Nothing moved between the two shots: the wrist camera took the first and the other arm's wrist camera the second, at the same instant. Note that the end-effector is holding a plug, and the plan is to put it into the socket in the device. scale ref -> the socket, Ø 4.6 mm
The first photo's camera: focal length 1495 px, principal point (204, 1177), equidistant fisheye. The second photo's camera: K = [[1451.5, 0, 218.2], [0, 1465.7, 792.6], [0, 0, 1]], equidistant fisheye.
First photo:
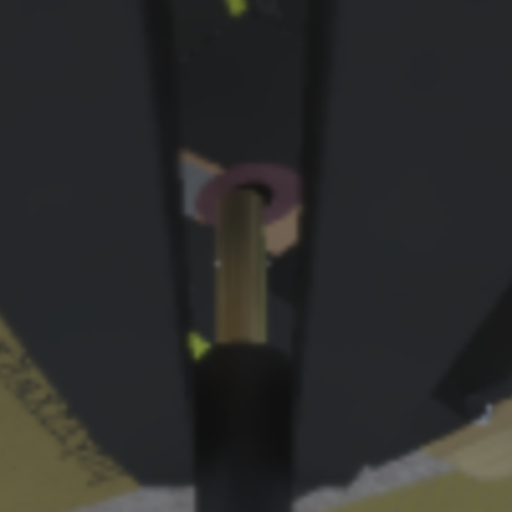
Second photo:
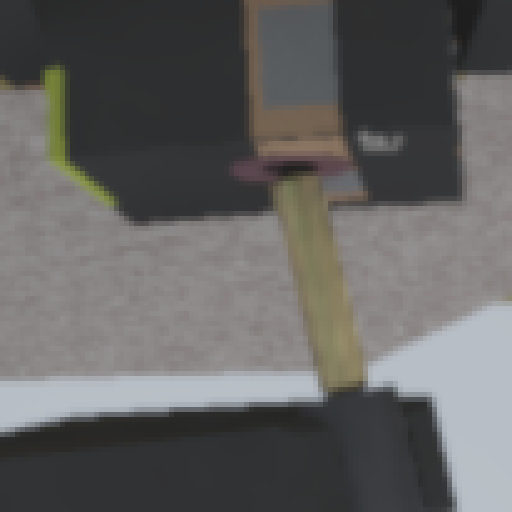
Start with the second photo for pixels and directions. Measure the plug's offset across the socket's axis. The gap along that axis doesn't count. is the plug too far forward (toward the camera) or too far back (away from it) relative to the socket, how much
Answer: too far back, 1.0 mm
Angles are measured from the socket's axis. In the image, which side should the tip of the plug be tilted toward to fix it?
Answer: Right
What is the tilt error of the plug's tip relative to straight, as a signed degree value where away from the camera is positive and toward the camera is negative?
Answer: -3°
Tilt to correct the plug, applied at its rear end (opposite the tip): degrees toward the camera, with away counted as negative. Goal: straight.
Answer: 3°
